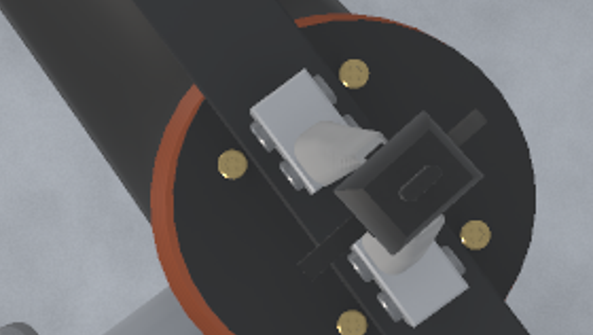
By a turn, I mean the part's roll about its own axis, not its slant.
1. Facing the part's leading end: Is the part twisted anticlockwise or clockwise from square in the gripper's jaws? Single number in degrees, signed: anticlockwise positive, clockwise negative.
5
